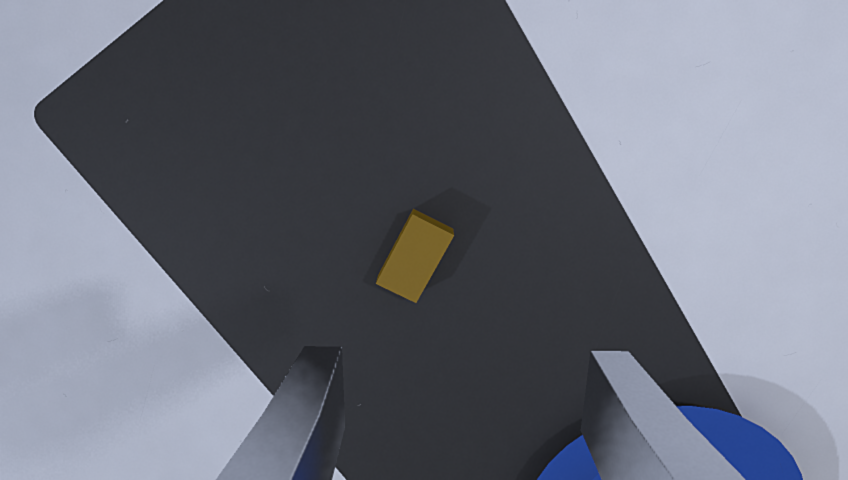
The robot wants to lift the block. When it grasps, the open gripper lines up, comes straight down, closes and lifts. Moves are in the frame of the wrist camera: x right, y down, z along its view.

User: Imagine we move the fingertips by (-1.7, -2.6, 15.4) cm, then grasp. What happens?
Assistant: It's held firmly, and lifts cleanly.
